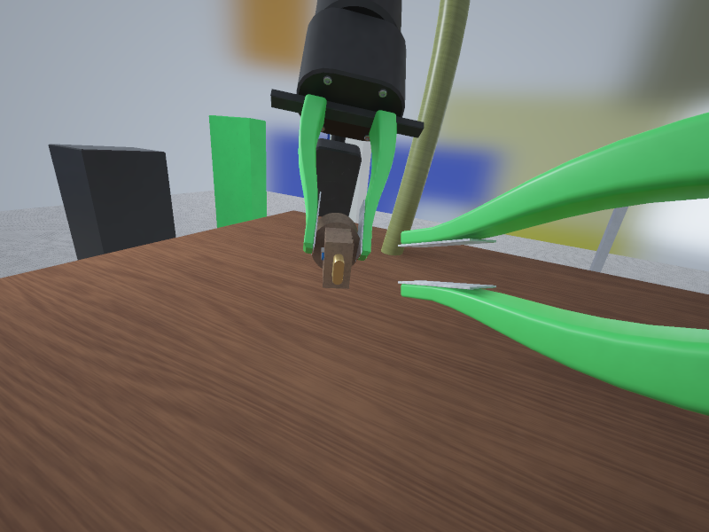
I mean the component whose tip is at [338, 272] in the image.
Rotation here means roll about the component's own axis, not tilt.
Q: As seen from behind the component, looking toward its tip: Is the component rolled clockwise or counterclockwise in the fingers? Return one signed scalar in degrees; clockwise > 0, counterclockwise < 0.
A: 5
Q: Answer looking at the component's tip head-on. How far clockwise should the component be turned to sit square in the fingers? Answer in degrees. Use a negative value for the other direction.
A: 5
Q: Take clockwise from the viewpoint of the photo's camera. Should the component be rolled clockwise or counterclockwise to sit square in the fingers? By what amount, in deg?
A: clockwise, 5 degrees
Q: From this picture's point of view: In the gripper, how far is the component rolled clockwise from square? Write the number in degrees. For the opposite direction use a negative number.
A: -5
